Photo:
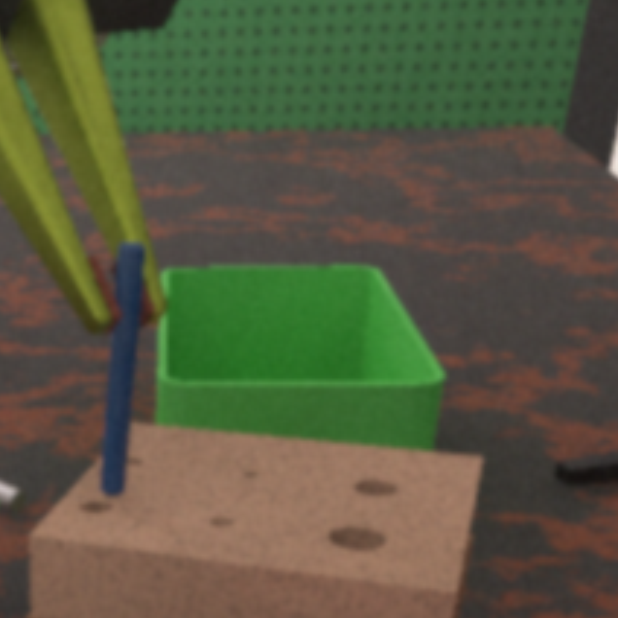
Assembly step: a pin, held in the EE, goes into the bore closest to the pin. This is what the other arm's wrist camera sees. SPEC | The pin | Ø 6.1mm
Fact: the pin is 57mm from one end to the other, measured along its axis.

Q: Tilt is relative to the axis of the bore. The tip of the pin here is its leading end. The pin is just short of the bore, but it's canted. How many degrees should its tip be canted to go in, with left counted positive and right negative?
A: -4°
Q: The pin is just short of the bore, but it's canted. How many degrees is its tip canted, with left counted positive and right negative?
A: +4°
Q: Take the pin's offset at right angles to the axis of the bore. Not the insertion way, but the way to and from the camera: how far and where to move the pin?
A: 4.1 mm closer to the camera
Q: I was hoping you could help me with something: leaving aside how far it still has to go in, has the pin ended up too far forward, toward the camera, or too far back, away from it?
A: back
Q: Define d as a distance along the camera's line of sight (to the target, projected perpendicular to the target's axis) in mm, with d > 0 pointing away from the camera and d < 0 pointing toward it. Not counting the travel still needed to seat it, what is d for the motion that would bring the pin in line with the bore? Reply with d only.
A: -4.1
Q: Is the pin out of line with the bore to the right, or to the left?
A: right
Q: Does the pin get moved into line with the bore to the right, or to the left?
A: left
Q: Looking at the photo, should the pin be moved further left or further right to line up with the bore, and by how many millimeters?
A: Further left, 3.9 mm
